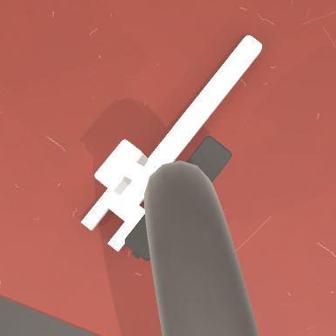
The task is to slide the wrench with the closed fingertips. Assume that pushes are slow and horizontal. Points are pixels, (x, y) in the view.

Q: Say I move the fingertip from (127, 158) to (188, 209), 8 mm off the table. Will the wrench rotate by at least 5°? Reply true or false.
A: true
